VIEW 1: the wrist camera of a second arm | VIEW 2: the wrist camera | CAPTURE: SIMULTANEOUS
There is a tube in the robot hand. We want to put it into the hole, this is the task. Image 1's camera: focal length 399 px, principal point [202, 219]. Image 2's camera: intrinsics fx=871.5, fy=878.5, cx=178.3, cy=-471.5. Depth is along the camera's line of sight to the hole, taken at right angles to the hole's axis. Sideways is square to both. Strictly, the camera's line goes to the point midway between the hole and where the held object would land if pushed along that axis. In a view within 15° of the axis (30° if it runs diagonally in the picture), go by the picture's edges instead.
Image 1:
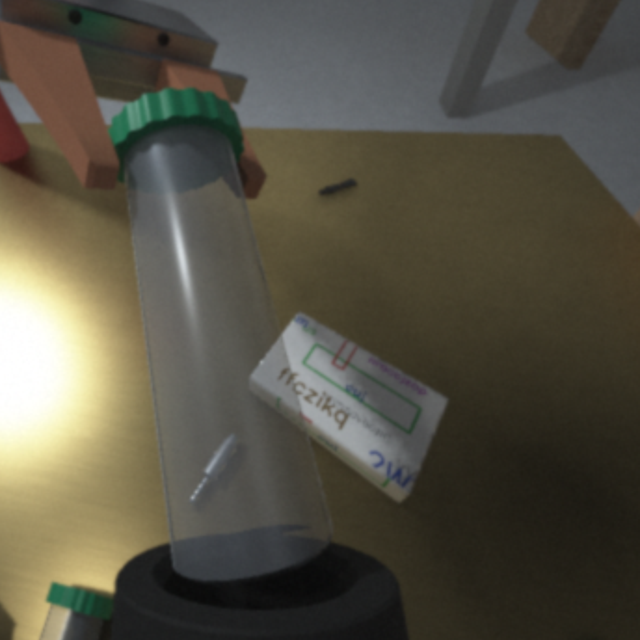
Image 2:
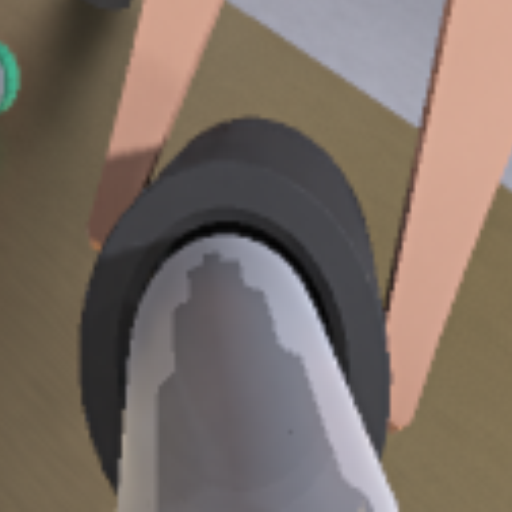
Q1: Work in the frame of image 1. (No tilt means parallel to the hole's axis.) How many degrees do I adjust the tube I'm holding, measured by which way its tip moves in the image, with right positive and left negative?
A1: -10°

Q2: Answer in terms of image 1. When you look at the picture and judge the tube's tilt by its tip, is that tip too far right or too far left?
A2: The tip is too far right.

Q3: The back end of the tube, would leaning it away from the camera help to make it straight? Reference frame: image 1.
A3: Yes
